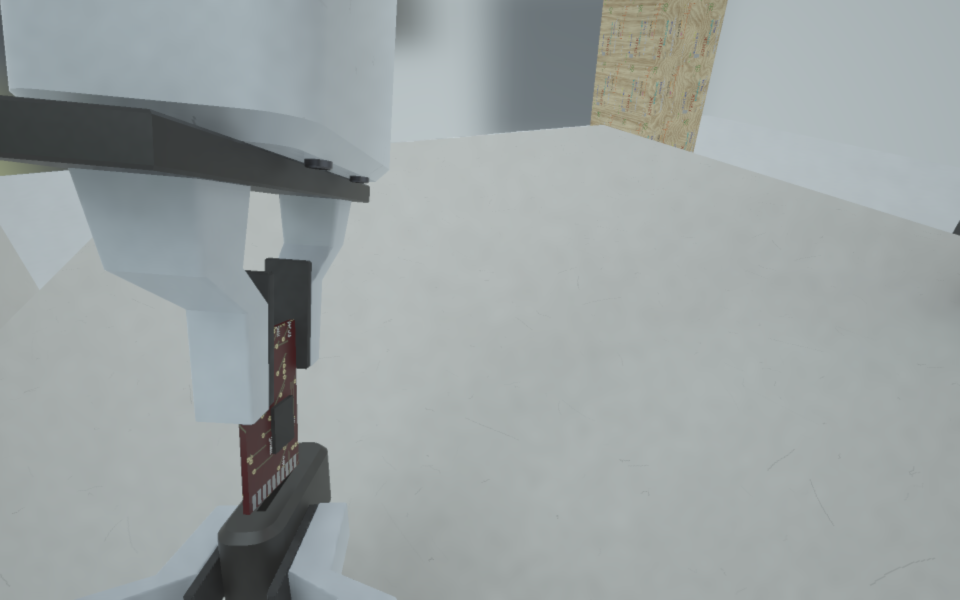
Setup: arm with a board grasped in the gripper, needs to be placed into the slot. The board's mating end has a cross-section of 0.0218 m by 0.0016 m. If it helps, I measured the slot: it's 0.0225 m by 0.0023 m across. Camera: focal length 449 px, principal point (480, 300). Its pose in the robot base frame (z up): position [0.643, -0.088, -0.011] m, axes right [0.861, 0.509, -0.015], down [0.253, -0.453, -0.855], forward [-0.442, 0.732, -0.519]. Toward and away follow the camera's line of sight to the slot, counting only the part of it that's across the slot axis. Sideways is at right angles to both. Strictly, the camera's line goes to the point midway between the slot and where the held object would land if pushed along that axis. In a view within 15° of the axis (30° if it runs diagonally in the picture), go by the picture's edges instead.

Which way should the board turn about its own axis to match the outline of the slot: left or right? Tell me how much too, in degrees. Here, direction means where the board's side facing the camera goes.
Right, 9°
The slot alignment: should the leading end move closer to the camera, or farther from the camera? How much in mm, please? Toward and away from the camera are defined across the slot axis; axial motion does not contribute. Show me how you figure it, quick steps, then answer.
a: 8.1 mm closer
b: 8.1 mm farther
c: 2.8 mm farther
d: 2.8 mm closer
Leading end at (273, 487), slot at (279, 484)
Gap along the axis ≈ 4.3 mm
Pushed straight in, it lands at (275, 502)
Its miss has a component of 16.9 px closer to the camera
Scale that way ≈ 2.08 px/mm
Offset = 16.9 / 2.08 = 8.1 mm
=> b
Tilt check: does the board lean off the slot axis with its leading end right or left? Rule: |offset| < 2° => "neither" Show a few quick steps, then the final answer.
Leading end at (273, 487)
20 mm back along its center line: (270, 412)
If it were straight, that would be at (266, 412)
The difference has a component of 4.5 px right
At about 4.62 px/mm, that's 4.5 / 4.62 = 1.0 mm
Its tail end leans asin(1.0 / 20) = 3° that way, so its leading end points left
=> Left
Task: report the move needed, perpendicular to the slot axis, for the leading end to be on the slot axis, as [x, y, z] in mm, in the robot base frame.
[-5.9, 5.1, -2.8]
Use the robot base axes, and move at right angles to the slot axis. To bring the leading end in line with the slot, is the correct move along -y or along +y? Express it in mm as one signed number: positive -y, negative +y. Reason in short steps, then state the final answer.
Move right ≈ 1.4 mm, along [0.55, 0.82, -0.17]
Move farther from the camera ≈ 8.1 mm, along [-0.82, 0.49, -0.31]
y: 1.4 × 0.82 + 8.1 × 0.49 = 5.1 mm
=> -5.1
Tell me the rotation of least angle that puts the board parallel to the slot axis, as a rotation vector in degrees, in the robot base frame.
[2, -2, 1]
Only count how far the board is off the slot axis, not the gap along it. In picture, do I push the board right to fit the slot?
Yes
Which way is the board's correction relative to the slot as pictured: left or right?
Right
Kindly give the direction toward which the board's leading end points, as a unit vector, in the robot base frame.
[0.13, -0.34, -0.93]
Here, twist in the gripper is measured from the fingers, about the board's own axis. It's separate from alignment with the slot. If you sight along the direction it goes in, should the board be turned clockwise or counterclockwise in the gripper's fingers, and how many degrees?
Counterclockwise, 9 degrees
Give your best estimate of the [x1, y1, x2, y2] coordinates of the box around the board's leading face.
[243, 464, 298, 515]
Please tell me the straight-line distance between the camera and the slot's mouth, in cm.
14.1 cm
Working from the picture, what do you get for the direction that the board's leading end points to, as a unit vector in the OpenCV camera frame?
[-0.05, 0.98, 0.18]
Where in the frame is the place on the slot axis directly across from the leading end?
(277, 470)
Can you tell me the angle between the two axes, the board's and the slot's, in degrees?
3°
